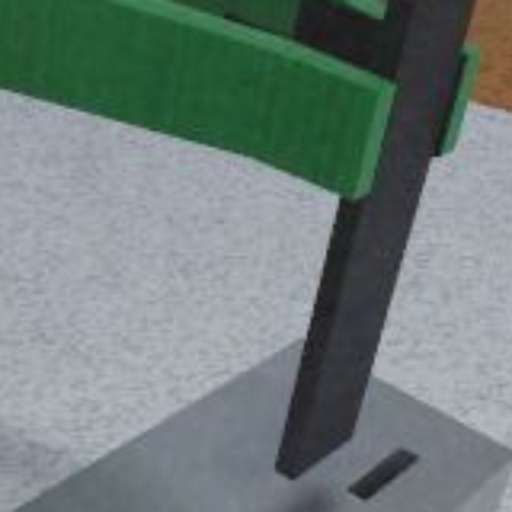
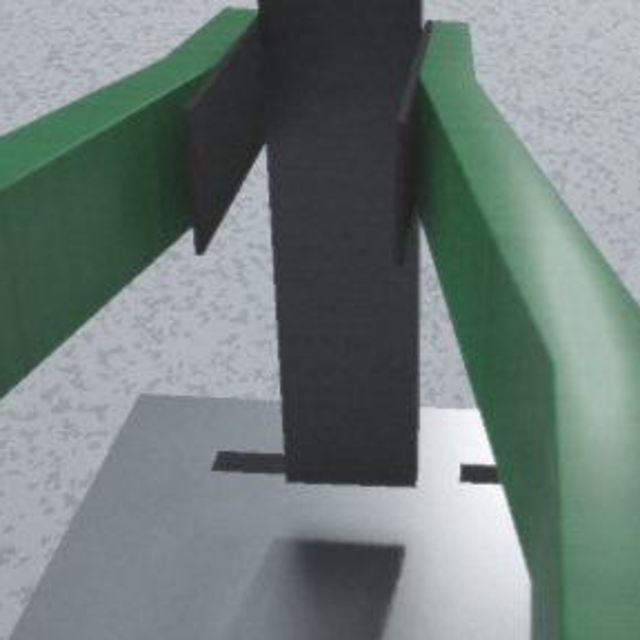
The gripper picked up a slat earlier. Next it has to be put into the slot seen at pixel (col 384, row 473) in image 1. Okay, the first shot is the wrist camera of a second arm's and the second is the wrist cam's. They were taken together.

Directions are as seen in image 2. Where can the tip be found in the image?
(353, 476)
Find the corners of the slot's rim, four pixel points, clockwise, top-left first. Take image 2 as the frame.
(218, 450), (340, 456), (336, 477), (210, 471)
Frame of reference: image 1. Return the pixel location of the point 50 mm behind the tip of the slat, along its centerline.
(371, 236)
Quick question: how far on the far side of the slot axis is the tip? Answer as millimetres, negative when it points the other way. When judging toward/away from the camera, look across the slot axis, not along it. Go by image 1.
-10
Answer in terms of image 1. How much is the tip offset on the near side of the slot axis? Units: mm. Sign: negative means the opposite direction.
10
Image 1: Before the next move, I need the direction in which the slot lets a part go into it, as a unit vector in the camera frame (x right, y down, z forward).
[-0.15, 0.78, 0.61]
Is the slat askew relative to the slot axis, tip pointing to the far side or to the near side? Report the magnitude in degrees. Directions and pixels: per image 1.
near side, 0.5 degrees
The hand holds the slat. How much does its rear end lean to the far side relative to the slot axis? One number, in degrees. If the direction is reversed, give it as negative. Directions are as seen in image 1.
0.5
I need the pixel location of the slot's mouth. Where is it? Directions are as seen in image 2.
(276, 463)
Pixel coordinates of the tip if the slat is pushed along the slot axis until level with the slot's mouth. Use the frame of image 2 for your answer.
(353, 508)
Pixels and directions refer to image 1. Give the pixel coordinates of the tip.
(313, 454)
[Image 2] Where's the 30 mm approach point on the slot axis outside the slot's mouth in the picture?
(269, 329)
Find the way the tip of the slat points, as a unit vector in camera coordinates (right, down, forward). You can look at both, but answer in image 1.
[-0.16, 0.78, 0.60]
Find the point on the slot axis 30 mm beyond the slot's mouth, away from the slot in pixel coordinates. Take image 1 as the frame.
(419, 356)
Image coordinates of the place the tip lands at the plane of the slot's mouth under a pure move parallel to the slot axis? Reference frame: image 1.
(306, 482)
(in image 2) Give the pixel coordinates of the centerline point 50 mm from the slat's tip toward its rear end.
(347, 225)
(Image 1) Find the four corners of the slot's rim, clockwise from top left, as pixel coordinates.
(345, 489), (401, 446), (420, 457), (366, 501)
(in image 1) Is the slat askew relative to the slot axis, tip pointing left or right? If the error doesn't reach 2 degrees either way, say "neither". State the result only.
neither
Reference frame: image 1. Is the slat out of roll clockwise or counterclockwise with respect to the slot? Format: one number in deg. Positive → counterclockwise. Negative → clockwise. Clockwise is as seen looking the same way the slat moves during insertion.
0.0
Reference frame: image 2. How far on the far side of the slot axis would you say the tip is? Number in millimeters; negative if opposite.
-13
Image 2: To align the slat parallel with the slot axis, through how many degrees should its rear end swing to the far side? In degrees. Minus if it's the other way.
-0.2
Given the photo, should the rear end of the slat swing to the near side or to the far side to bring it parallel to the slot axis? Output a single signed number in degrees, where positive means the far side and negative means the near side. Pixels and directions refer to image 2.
-0.2
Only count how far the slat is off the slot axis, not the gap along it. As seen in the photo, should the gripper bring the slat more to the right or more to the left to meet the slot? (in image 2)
It should bring it more to the left.
